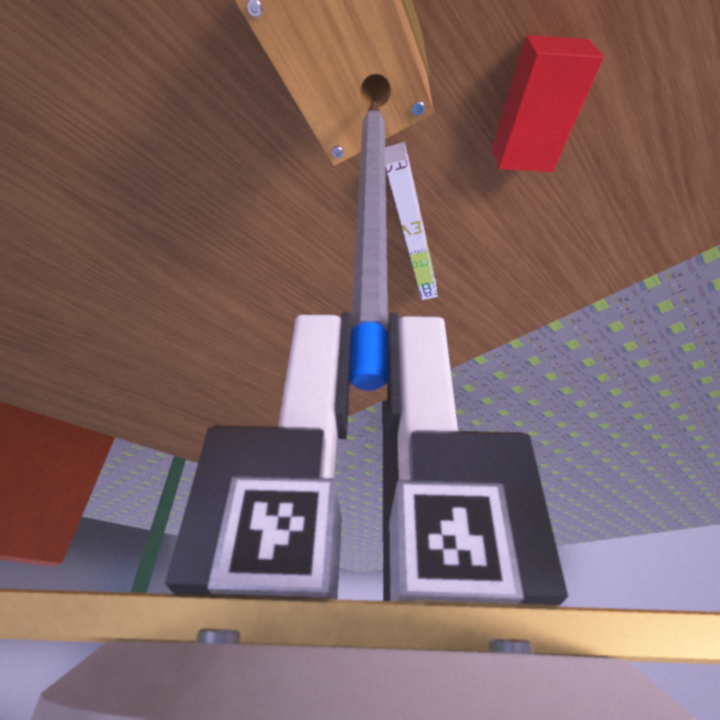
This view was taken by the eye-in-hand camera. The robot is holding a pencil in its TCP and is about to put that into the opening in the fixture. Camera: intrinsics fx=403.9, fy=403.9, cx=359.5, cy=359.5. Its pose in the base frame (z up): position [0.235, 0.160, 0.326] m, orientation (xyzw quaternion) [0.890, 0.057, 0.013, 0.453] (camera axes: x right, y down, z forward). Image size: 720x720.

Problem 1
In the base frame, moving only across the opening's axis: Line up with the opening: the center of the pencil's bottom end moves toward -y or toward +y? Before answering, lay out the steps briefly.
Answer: Move to the right ≈ 0.7 mm, along [0.99, 0.12, 0.00]
Move further from the camera ≈ -2.1 mm, along [0.12, -0.99, 0.00]
y: 0.7 × 0.12 + -2.1 × -0.99 = 2.2 mm
Final answer: +y
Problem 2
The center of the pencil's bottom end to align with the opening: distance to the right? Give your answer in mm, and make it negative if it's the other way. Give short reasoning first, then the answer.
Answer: Leading end at x=373, y=99, opening at x=375, y=91
Gap along the axis ≈ 2.6 mm
Pushed straight in, it lands at x=373, y=96
Its miss has a component of 1.5 px to the left
Scale that way ≈ 2.25 px/mm
Offset = 1.5 / 2.25 = 0.7 mm
Final answer: 0.7
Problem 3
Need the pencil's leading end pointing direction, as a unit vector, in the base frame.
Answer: [0.00, 0.00, -1.00]
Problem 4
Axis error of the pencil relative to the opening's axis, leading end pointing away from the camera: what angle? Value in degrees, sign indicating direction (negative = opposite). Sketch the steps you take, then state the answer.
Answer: Leading end at x=373, y=99
50 mm back along its center line: x=372, y=156
If it were straight, that would be at x=372, y=156
The difference has a component of 0.0 px further from the camera
At about 2.69 px/mm, that's 0.0 / 2.69 = 0.0 mm
Its back end leans asin(0.0 / 50) = 0° that way
Final answer: 0
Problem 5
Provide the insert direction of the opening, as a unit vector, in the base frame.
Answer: [0.00, 0.00, -1.00]
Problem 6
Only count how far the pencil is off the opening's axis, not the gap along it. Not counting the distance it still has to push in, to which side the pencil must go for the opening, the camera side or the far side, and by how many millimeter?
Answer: To the camera side, 2.1 mm.
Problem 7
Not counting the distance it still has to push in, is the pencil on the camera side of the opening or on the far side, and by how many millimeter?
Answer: On the far side, 2.1 mm.
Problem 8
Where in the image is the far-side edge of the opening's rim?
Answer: x=375, y=108
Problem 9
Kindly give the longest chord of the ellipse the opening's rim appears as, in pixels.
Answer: 34
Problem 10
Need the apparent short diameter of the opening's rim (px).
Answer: 30
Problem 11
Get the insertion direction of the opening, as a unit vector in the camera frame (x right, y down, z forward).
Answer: [0.03, -0.81, 0.59]
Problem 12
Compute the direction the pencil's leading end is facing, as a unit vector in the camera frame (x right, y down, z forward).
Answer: [0.03, -0.81, 0.59]
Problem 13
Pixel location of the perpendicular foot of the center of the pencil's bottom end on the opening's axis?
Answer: x=375, y=93
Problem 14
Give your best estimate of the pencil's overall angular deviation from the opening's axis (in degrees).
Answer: 0
